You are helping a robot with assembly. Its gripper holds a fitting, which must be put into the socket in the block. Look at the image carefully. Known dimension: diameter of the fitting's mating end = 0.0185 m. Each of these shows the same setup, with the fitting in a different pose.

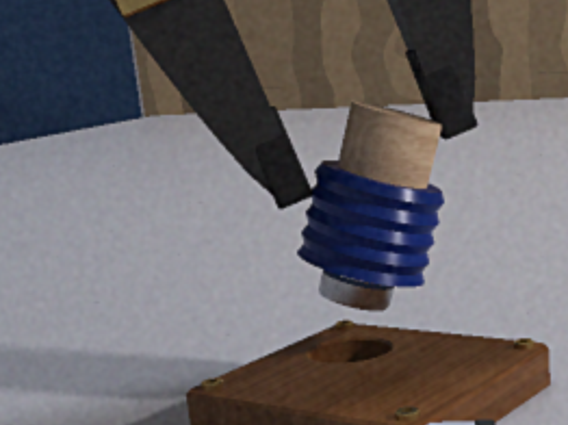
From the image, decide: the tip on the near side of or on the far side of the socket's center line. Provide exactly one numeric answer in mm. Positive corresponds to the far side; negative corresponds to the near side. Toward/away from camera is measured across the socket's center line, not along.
-1
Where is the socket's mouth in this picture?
(350, 349)
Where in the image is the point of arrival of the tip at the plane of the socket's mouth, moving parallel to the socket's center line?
(358, 349)

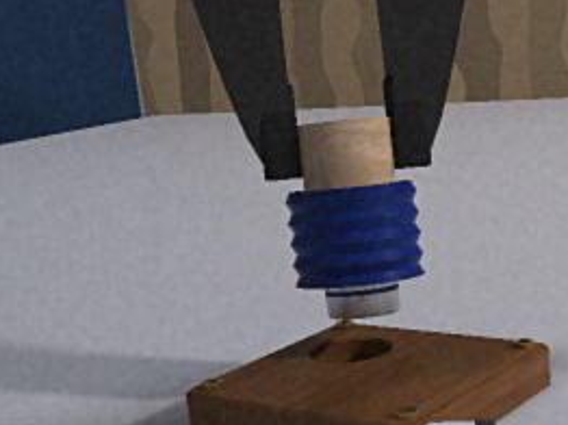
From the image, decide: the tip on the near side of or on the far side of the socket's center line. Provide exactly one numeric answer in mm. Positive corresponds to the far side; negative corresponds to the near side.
-2
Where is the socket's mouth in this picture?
(350, 349)
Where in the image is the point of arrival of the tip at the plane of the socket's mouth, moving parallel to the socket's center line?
(368, 350)

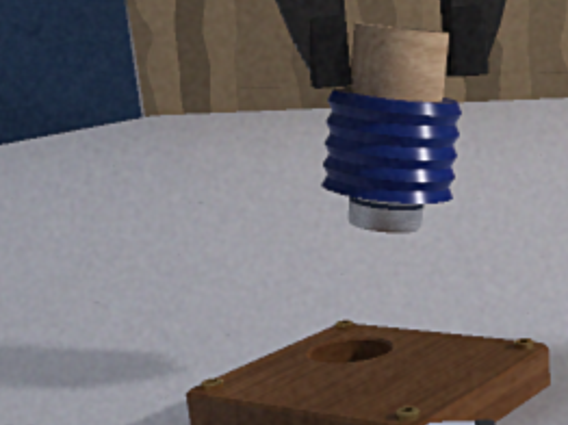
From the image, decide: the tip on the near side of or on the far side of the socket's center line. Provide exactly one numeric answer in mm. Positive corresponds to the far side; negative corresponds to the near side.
2
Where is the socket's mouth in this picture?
(350, 349)
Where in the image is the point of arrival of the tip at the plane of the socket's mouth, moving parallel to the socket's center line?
(394, 343)

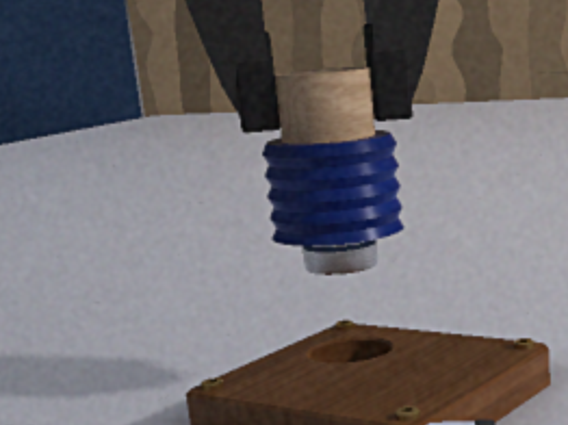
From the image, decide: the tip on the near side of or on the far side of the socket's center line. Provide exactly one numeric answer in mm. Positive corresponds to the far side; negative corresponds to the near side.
0
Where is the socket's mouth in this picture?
(350, 349)
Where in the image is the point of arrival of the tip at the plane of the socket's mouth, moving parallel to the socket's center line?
(350, 349)

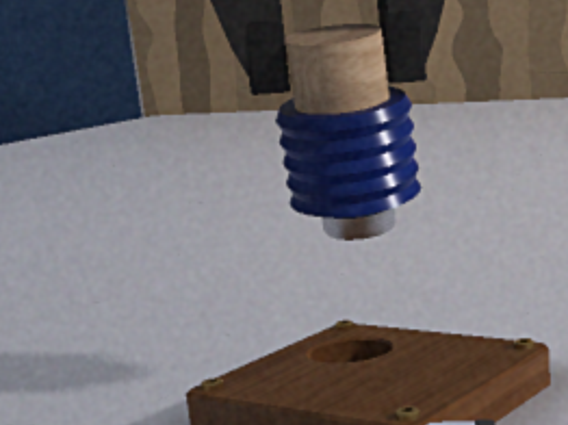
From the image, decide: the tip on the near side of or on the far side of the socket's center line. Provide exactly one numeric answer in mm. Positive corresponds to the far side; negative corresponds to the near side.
3
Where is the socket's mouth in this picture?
(350, 349)
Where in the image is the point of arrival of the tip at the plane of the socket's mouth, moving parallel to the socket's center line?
(371, 344)

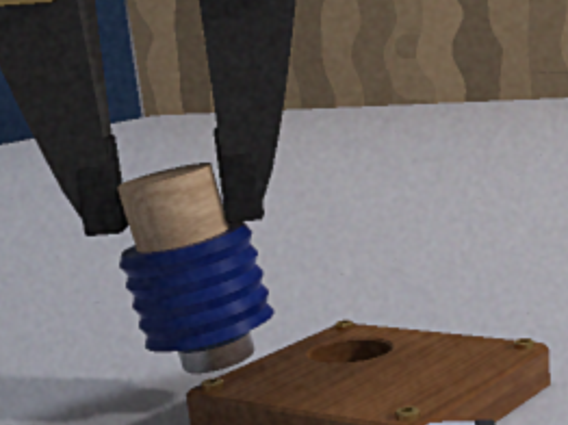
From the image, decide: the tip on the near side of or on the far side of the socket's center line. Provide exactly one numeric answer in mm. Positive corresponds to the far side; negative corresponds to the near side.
-1
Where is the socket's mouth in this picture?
(350, 349)
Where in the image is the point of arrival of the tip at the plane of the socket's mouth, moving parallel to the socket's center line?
(220, 365)

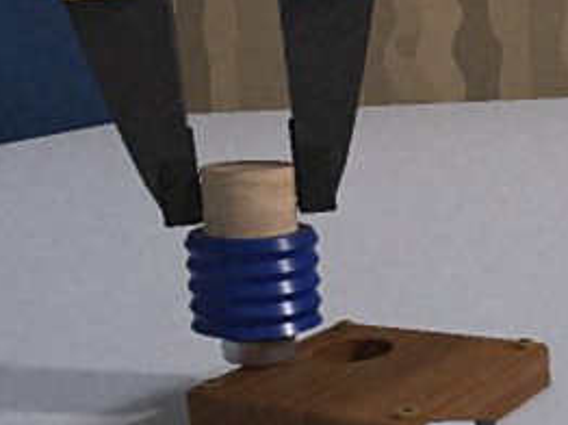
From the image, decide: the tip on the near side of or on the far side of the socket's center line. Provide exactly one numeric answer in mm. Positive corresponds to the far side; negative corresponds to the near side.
-1
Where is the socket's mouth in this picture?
(350, 349)
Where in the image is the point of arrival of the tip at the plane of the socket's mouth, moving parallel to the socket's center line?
(260, 360)
